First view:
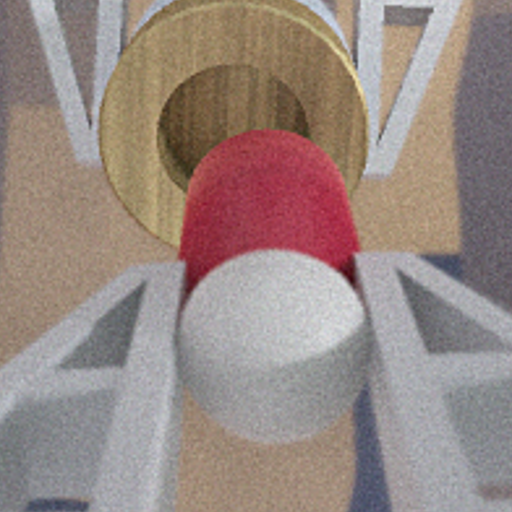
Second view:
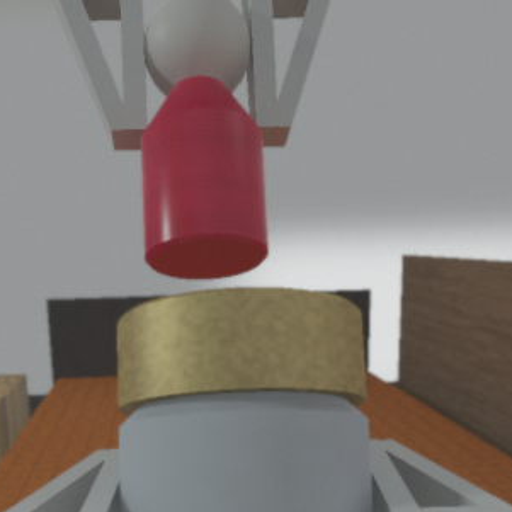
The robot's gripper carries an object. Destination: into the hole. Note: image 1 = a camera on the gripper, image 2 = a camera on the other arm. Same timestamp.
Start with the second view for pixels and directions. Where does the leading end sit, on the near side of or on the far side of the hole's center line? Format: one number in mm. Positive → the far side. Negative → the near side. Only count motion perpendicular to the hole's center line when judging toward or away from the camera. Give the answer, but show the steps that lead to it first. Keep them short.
The second view: leading end at [206, 261], hole at [238, 321]
The first view: leading end at [266, 204], hole at [232, 138]
Let g be the gap along the axis, d the offset away from the second view's camera, and s the offset to the right in the second view
s ≈ -3.2 mm
In the second view it looks 6.8 mm out along the axis: 0.97 g - 0.25 d - 0.01 s = 6.8
In the first view it looks 5.5 mm out along the axis: 0.29 g + 0.95 d + 0.05 s = 5.5
Solving: g = 7.9 mm, d = 3.5 mm
So: 3.5

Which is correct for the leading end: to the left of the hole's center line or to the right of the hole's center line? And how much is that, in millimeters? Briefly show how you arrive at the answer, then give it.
Leading end at [206, 261], hole at [238, 321]
Gap along the axis ≈ 7.9 mm
Pushed straight in, it lands at [209, 330]
Its miss has a component of 29.3 px left
Scale that way ≈ 9.25 px/mm
Offset = 29.3 / 9.25 = 3.2 mm
So: Left, 3.2 mm

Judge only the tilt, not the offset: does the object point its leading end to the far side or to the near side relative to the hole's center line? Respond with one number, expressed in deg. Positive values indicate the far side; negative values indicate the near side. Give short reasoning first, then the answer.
Leading end at [206, 261]
30 mm back along its center line: [195, 17]
If it were straight, that would be at [198, 15]
The difference has a component of 1.3 px to the far side
At about 5.75 px/mm, that's 1.3 / 5.75 = 0.2 mm
Its tail end leans asin(0.2 / 30) = 0° that way
So: 0
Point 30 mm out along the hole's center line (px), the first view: [222, 269]
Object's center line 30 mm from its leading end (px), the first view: [275, 377]
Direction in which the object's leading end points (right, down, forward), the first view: [0.06, -0.37, 0.93]
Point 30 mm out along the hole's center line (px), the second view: [228, 58]
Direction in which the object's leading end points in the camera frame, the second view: [0.04, 0.99, -0.14]
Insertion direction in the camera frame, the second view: [0.03, 0.99, -0.13]
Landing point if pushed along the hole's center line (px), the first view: [265, 174]
